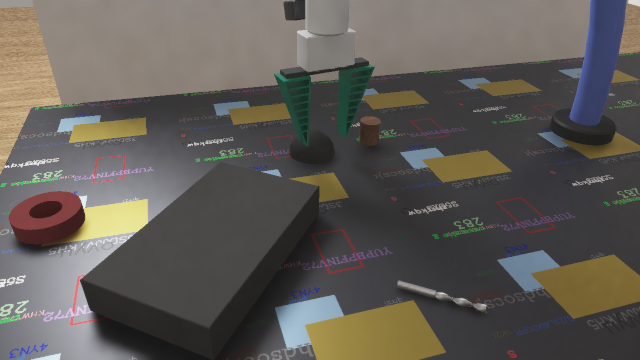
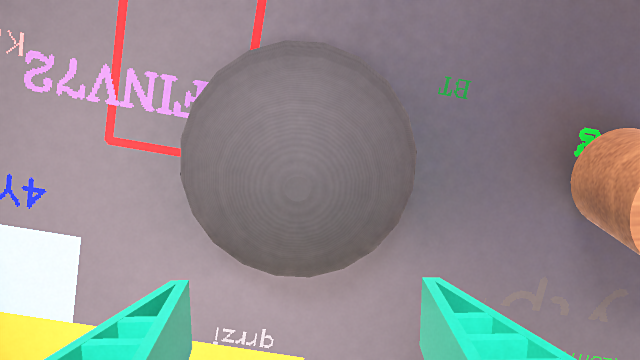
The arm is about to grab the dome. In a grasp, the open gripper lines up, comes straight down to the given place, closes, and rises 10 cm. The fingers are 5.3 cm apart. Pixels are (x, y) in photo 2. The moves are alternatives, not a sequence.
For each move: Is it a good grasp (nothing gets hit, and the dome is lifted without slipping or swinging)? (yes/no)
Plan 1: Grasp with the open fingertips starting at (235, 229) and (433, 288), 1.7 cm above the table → no
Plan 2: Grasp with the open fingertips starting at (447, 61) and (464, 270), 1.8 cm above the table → no
